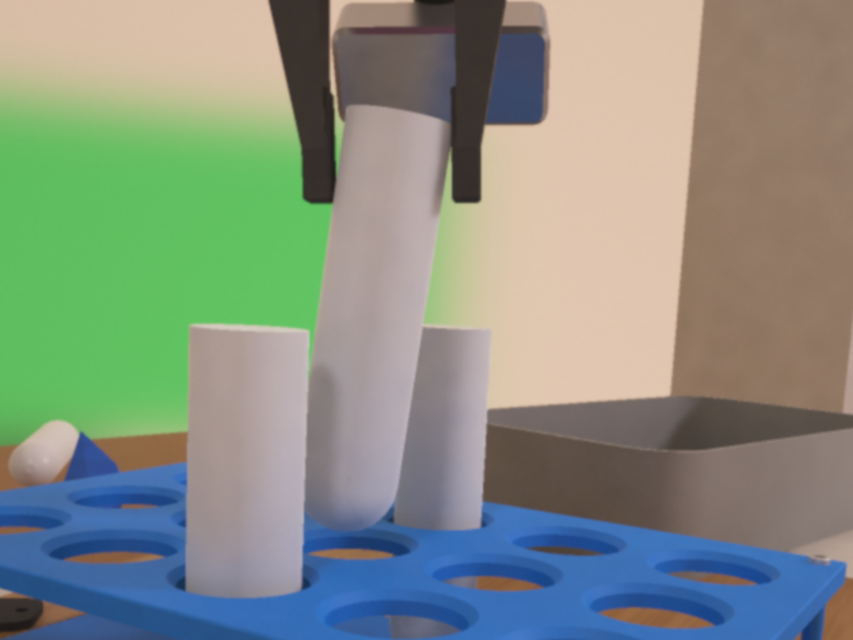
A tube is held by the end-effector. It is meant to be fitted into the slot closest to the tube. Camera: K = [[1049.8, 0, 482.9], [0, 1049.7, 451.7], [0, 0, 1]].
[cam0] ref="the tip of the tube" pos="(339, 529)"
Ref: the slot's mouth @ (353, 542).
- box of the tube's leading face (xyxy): [329, 526, 349, 532]
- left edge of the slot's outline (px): (295, 541)
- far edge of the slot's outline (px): (353, 529)
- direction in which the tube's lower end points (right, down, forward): [-0.16, 0.97, 0.16]
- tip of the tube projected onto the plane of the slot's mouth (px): (338, 549)
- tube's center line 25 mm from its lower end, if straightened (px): (343, 421)

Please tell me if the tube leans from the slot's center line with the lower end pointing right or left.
left

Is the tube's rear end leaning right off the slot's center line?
yes

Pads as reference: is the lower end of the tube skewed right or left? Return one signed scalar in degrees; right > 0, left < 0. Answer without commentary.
-10

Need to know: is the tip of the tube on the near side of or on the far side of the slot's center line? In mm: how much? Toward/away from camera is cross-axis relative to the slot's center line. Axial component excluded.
near side, 6.9 mm

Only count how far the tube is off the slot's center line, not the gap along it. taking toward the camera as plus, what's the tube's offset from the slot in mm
+6.9 mm
